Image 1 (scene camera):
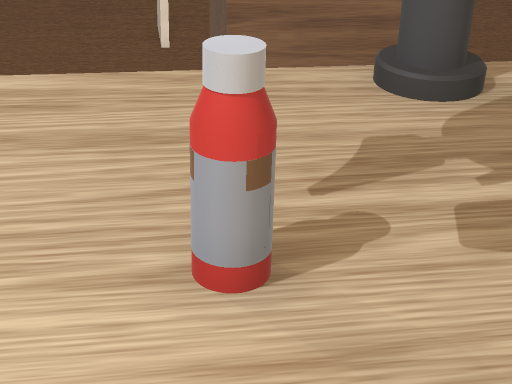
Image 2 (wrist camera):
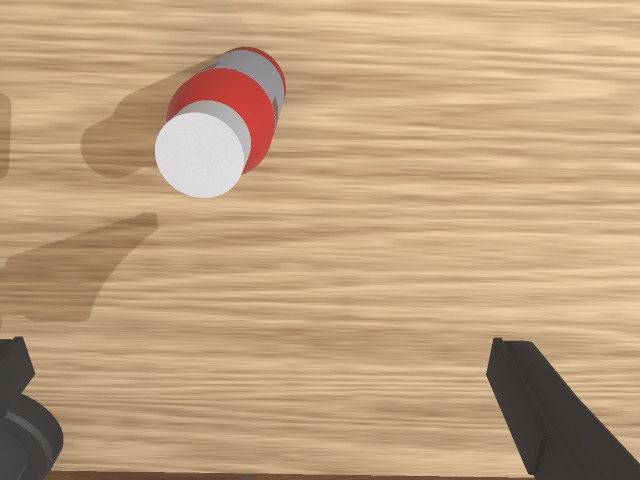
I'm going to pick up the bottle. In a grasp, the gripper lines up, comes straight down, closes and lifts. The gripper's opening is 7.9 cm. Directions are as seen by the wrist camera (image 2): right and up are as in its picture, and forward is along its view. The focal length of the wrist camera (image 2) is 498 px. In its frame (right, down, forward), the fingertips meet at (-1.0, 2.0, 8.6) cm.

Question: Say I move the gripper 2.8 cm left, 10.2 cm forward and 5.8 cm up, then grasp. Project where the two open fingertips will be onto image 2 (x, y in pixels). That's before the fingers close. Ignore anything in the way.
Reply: (113, 138) and (322, 139)

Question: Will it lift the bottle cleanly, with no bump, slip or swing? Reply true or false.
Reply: true

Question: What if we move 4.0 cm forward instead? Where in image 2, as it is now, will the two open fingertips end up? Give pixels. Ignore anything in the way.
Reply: (121, 318) and (435, 319)

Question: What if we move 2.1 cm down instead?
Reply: (30, 476) and (489, 477)

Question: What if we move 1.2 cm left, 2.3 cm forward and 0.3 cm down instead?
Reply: (38, 341) and (399, 342)
